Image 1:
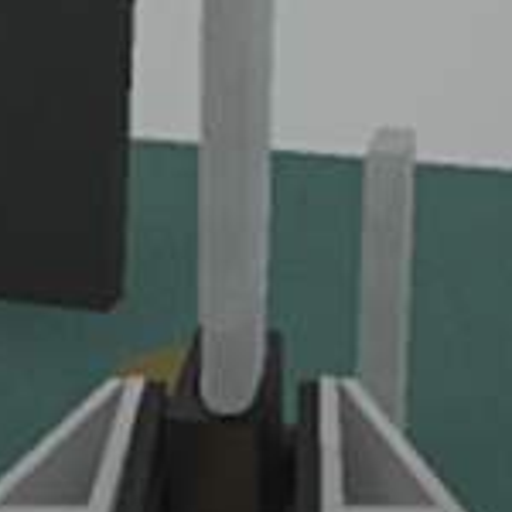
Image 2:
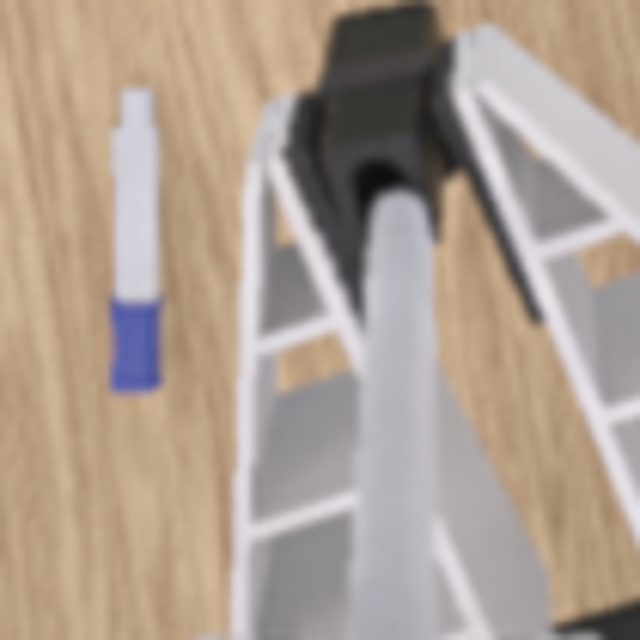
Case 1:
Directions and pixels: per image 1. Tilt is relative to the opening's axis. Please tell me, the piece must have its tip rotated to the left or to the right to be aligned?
To the right.

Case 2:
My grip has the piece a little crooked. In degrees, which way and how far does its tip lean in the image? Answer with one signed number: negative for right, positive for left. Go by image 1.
2°

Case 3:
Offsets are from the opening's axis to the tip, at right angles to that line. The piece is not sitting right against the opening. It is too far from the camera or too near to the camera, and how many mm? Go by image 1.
Too near to the camera, by 2.8 mm.

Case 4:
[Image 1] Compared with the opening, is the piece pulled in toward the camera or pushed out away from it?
Pulled in
